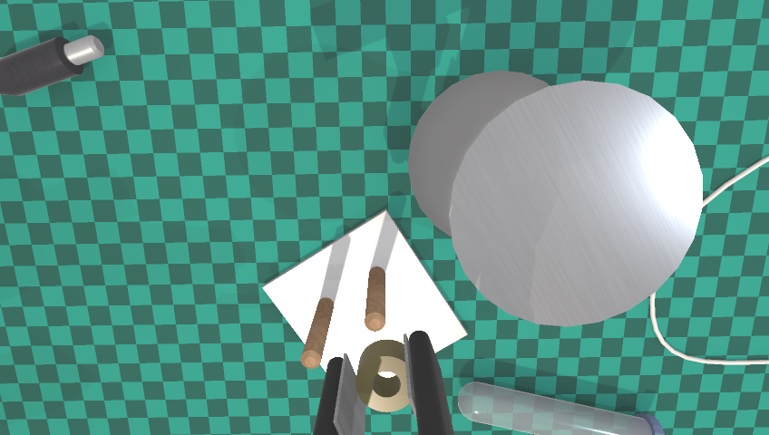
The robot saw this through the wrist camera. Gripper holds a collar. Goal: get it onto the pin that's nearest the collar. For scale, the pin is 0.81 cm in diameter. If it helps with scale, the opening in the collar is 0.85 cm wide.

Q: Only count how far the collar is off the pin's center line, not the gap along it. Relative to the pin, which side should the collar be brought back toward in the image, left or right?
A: Left

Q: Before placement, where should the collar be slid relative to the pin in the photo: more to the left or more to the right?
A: It should be slid more to the left.

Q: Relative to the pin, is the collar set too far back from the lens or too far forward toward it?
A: Too far forward toward the lens, 1.9 mm.
